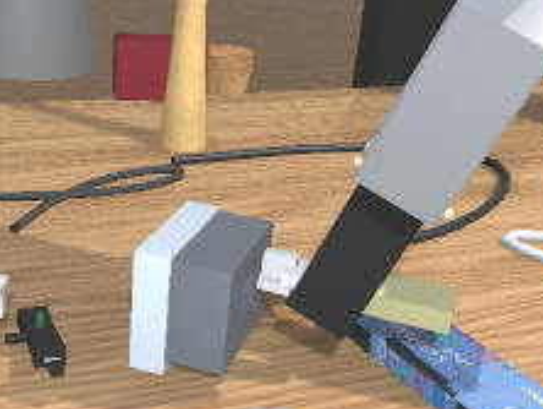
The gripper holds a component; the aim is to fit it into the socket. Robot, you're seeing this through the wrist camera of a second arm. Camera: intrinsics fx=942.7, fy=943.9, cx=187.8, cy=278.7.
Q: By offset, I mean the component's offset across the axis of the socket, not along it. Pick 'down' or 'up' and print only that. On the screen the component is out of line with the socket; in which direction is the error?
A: up
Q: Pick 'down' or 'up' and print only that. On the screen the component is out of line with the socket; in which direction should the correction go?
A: down
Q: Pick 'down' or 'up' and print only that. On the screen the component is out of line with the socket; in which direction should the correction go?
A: down
